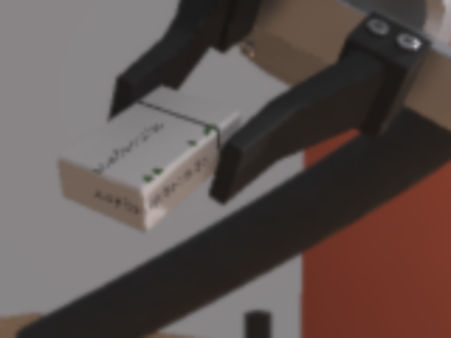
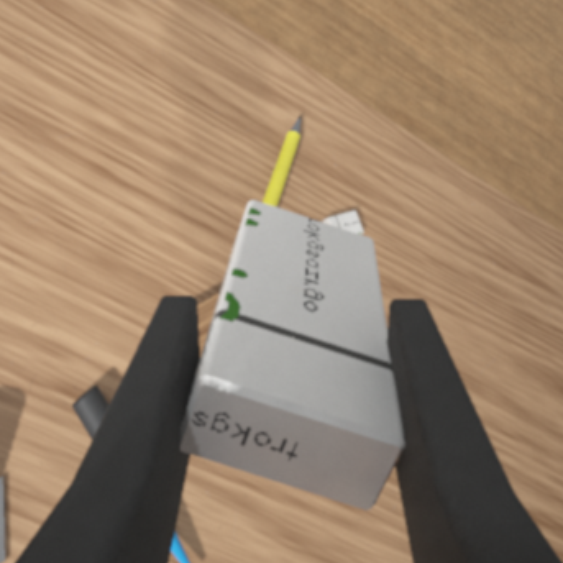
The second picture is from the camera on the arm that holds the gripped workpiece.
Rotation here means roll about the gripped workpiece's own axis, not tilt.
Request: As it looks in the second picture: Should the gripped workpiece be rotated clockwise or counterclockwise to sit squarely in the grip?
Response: Counterclockwise
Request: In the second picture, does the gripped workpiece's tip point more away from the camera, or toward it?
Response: Away
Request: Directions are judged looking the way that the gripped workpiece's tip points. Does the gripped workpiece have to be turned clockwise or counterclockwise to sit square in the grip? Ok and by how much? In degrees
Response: Counterclockwise, 18°
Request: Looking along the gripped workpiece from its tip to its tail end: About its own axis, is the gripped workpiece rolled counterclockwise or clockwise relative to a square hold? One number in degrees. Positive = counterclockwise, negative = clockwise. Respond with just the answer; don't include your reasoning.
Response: 18
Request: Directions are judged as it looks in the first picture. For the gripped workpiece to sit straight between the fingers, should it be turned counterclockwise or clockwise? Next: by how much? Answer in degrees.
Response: Clockwise, 18°
